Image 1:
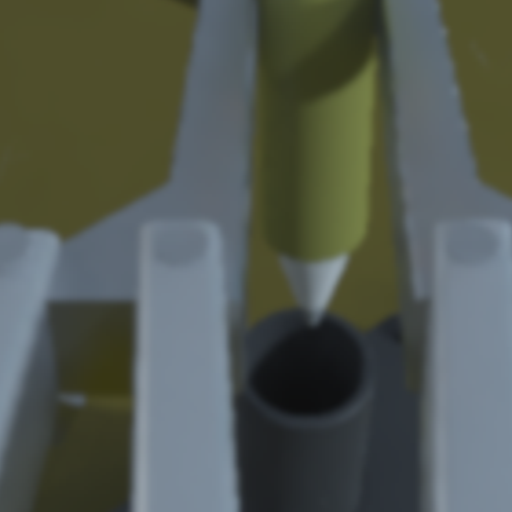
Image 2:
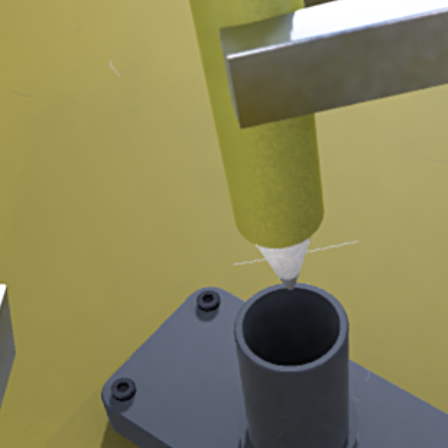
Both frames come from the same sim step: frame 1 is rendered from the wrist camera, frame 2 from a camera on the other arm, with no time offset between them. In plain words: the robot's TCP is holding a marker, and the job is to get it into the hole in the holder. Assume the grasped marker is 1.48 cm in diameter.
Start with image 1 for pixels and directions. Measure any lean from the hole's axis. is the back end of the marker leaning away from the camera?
yes

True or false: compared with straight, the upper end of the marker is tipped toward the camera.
False

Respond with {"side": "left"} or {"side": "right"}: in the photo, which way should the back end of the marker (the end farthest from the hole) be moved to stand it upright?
{"side": "right"}
